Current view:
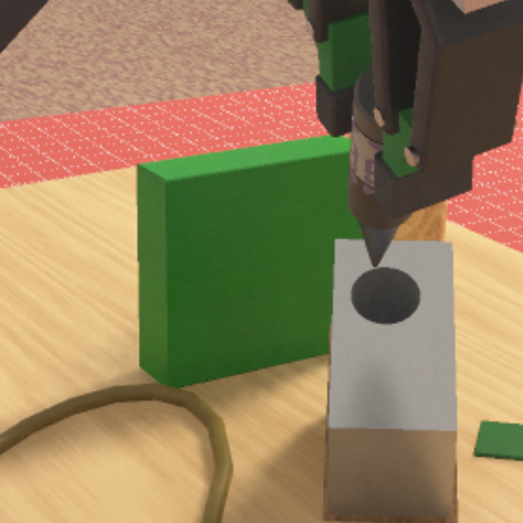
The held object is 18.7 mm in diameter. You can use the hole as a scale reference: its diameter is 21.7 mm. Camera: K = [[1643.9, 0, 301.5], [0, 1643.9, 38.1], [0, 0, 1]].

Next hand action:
Tilt the held object's back end 2° to the left and 13° further from the camera, pivoting on its leading end. Shift the held object 3.3 mm to the right and 8.0 mm further from the camera. Then push it straight in.
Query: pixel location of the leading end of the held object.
[375, 264]
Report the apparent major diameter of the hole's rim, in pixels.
70 px
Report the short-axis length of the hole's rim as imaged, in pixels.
57 px
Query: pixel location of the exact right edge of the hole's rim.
[420, 296]
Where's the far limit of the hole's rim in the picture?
[385, 267]
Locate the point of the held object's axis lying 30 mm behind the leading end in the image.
[379, 221]
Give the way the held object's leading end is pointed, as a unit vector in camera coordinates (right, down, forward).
[0.00, 0.52, 0.85]
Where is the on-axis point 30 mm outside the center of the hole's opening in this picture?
[386, 235]
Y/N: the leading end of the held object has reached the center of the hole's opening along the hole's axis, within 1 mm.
No
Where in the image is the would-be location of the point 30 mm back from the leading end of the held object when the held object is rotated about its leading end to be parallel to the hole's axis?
[375, 199]
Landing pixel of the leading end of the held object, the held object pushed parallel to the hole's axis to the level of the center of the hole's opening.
[374, 316]
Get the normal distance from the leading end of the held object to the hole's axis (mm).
8.6 mm
